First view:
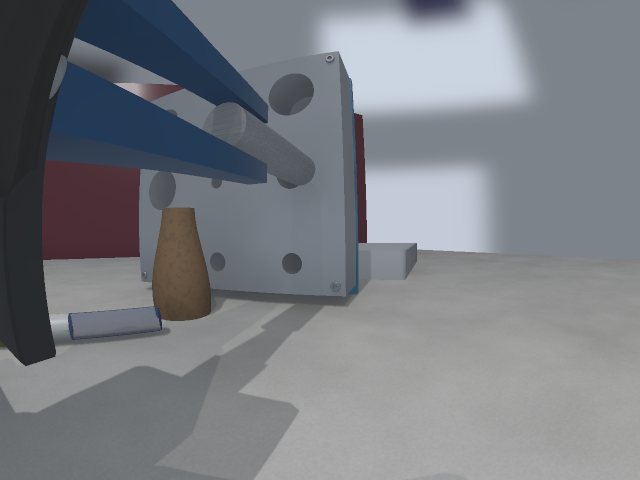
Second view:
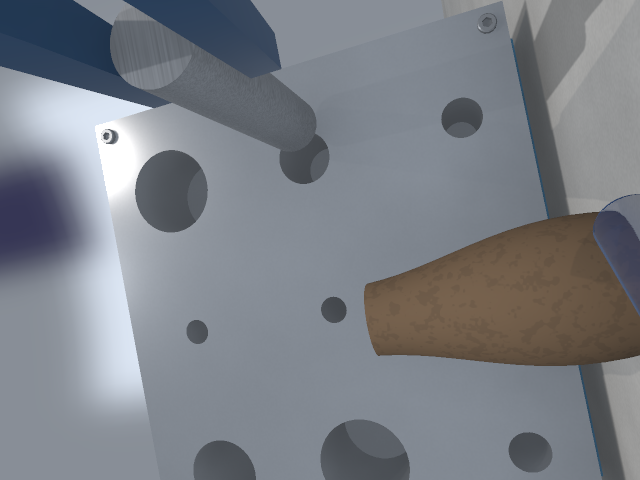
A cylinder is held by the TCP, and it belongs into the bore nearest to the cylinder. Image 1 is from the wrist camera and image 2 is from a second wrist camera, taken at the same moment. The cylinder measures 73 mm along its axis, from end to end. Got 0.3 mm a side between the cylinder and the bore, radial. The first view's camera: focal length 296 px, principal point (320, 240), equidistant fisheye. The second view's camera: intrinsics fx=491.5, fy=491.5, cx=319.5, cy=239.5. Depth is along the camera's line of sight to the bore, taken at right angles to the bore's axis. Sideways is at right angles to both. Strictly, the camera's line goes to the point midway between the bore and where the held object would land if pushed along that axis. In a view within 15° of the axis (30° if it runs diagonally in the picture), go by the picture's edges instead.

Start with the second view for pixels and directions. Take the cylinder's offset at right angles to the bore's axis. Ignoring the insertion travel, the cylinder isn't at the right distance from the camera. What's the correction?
Bring it closer to the camera.
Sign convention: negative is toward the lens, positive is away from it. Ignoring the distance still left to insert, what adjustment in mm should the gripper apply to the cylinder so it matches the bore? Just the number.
-6
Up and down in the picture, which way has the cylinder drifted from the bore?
Up
